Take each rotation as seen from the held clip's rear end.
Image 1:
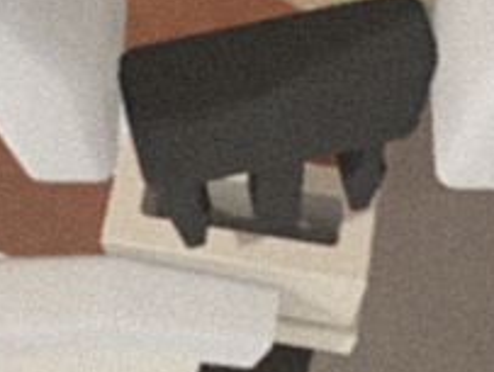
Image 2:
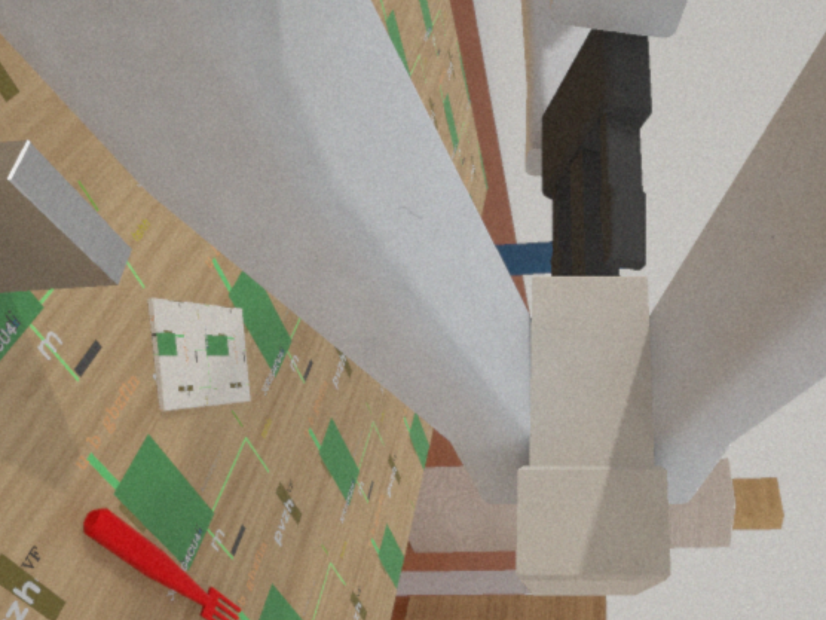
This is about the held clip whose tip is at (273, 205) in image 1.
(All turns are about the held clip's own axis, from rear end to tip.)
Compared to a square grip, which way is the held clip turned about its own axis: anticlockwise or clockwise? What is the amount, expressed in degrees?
14 degrees anticlockwise

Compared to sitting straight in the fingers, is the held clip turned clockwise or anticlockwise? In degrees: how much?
14 degrees anticlockwise

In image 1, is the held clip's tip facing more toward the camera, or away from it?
away
